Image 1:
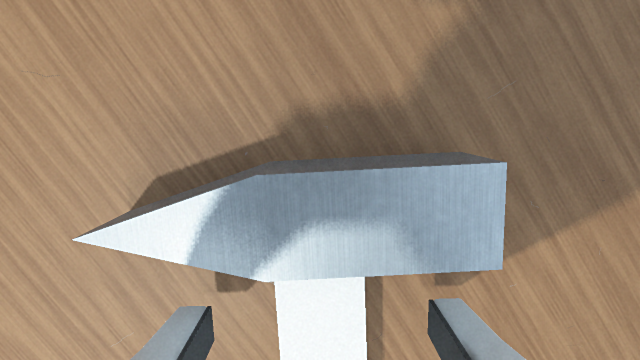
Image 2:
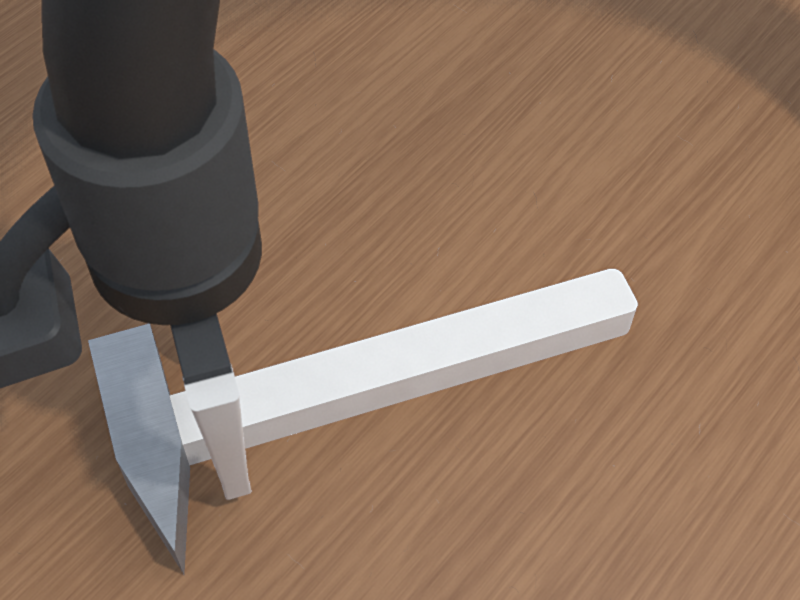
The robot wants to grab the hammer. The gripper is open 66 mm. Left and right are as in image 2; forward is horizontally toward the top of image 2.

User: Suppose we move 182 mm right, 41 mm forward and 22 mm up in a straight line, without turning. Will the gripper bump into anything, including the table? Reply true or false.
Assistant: false
